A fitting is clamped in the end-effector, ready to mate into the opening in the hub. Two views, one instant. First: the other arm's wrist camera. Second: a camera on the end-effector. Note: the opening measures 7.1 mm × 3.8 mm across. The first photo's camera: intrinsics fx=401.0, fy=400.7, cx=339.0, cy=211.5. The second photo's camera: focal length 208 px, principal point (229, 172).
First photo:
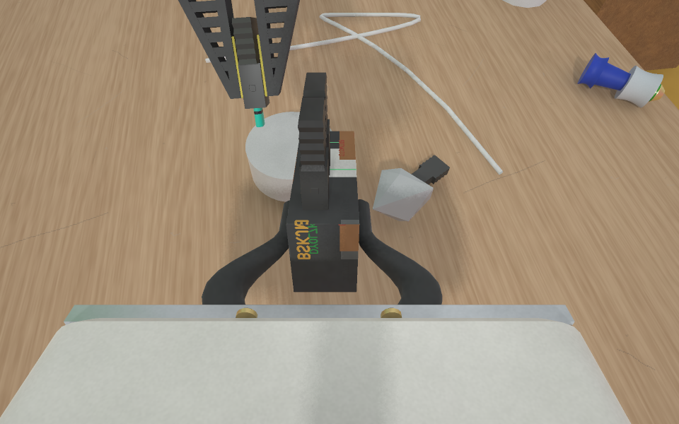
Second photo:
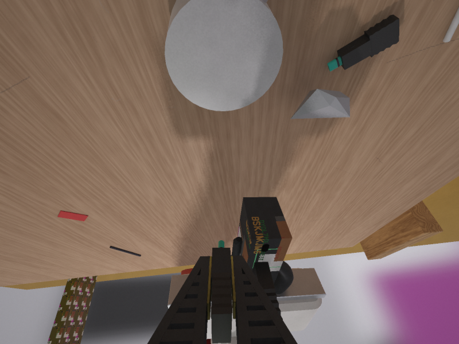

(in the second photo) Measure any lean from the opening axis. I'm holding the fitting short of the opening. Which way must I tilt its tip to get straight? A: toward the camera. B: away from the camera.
A
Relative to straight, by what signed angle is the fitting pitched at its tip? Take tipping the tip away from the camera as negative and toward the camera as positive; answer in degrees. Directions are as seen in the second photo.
-16°
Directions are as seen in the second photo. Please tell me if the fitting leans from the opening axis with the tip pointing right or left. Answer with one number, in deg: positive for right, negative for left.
1
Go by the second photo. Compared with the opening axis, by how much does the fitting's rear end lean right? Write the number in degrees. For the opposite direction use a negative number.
-1
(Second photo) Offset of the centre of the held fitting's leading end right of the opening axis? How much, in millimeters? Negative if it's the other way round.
-22
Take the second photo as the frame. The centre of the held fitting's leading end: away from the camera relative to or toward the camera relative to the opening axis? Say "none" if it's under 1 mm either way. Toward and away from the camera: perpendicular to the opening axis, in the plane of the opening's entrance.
toward
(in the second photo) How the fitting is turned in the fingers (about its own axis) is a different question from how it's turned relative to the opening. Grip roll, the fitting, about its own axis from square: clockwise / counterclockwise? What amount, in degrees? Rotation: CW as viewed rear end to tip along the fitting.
Unclear from this view: somewhere between 18 degrees clockwise and 9 degrees counterclockwise. I'd look again from closer, or from another side.
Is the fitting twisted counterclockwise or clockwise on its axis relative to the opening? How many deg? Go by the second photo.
Unclear from this view: somewhere between 22 degrees clockwise and 6 degrees counterclockwise. A closer look or another angle would help.
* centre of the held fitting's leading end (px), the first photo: (260, 125)
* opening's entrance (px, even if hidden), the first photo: (320, 140)
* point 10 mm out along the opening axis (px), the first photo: (319, 116)
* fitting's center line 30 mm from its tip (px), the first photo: (248, 42)
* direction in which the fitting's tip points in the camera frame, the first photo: [0.06, 0.91, 0.41]
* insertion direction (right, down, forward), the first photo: [0.00, 0.77, 0.64]
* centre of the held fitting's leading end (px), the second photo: (221, 245)
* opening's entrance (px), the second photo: (265, 248)
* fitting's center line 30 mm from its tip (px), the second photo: (221, 304)
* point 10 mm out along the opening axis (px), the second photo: (269, 266)
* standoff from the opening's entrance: 2 mm
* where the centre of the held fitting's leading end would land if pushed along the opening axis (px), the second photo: (220, 240)
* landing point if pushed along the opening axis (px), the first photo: (261, 131)
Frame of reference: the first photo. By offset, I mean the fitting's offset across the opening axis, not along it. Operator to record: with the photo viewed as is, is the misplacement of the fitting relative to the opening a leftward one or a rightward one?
Leftward
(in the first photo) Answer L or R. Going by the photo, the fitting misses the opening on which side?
L
